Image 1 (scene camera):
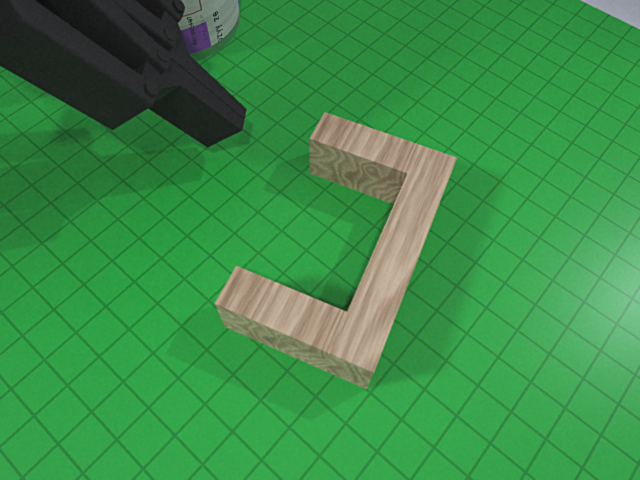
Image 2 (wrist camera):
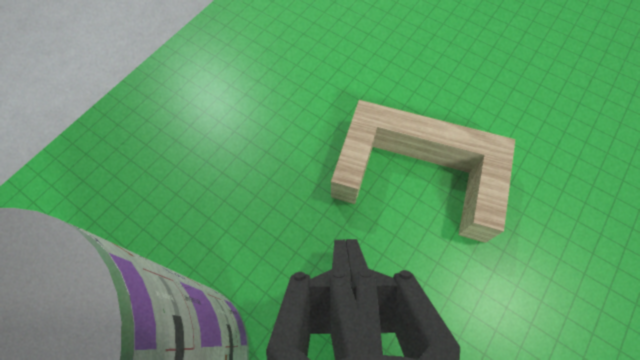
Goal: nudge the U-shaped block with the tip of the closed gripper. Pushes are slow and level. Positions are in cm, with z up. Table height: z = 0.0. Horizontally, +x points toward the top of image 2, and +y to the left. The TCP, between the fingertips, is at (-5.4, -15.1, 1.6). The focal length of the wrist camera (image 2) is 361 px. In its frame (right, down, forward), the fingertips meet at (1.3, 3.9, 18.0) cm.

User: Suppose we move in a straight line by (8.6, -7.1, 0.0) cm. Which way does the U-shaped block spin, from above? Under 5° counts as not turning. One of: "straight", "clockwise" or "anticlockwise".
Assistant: straight

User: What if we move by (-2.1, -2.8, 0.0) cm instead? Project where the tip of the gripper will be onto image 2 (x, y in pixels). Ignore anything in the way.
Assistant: (406, 301)

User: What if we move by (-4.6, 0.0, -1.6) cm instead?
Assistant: (347, 359)
